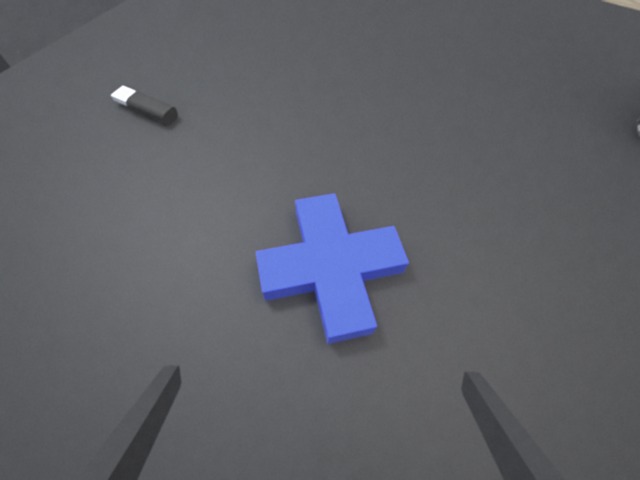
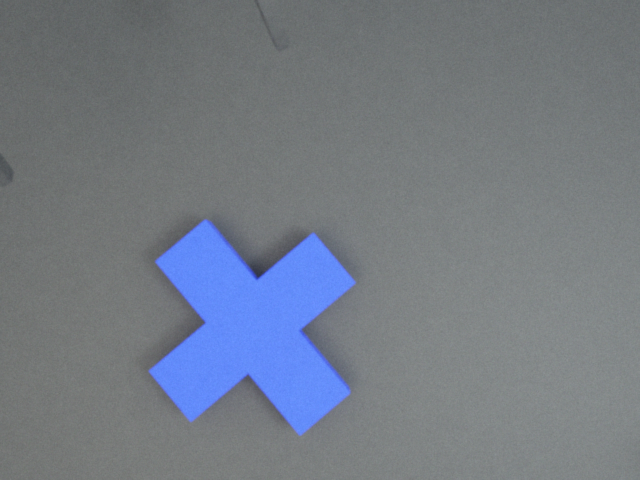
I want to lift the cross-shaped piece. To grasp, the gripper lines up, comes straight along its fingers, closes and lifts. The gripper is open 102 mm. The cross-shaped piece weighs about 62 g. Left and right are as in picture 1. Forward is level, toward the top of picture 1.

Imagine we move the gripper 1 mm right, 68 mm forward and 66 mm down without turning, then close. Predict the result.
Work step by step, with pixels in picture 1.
Open fingertips: (237, 278) and (402, 283)
Their height above the table: 17 mm
Way in: clear.
The fingers overlap it by 2 mm from their tips.
They meet a corner or a slope.
That's too steep for friction to hold.
Answer: It slips out of the fingers as they lift.
